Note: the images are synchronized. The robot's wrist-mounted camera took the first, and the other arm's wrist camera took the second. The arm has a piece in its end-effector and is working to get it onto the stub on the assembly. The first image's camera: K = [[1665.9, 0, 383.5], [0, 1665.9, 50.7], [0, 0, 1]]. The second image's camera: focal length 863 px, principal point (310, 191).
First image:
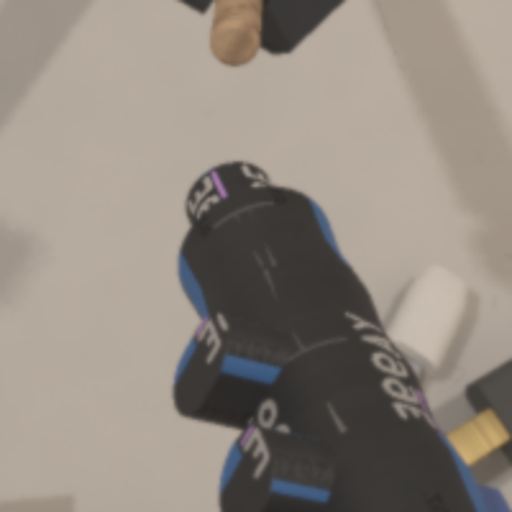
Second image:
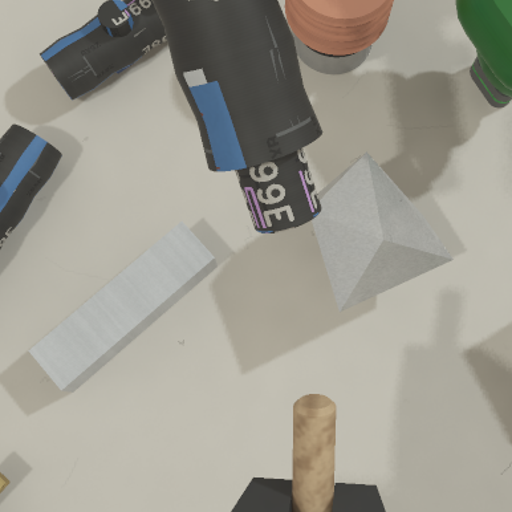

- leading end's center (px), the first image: (229, 199)
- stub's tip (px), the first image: (234, 45)
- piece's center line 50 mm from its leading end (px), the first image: (360, 469)
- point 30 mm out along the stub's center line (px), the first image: (224, 138)
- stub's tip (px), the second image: (314, 401)
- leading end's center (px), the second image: (288, 219)
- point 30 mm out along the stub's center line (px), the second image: (318, 218)
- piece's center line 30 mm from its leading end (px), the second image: (228, 38)
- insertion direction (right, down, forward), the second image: [-0.02, 0.97, 0.24]
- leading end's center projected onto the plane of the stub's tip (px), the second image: (287, 377)
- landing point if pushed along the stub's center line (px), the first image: (237, 109)
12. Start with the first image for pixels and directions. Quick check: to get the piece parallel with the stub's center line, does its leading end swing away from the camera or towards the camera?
away
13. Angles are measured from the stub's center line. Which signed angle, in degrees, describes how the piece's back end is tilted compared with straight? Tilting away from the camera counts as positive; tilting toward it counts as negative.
+5°
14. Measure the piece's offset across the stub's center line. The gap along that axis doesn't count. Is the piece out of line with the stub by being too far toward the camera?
No
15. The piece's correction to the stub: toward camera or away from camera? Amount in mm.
Toward camera, 9 mm.
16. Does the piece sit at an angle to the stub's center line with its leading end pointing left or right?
left
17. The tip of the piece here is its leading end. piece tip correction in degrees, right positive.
18
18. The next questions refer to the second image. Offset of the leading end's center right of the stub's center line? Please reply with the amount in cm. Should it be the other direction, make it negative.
-0.5
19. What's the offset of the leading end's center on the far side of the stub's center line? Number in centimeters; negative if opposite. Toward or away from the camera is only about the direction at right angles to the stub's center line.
0.8
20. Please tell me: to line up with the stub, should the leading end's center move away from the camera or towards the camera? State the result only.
towards
